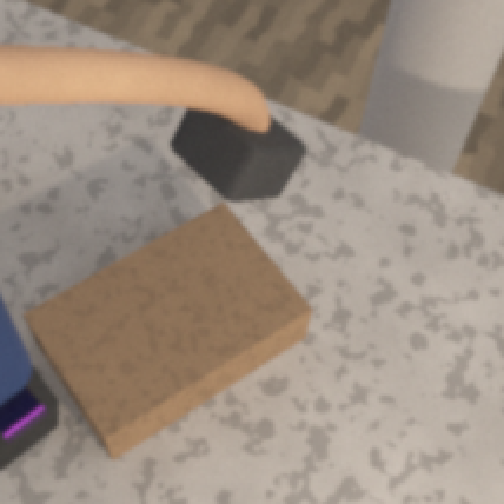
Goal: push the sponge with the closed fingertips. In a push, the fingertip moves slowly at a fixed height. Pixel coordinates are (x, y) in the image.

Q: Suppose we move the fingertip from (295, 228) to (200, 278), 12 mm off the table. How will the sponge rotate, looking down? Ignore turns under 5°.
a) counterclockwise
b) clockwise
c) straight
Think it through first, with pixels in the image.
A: In the image, it goes mostly left.
The center of mass is at (170, 326).
The push's line passes above the center of mass.
Pushing left, above the center of mass, turns it counterclockwise.
Answer: a
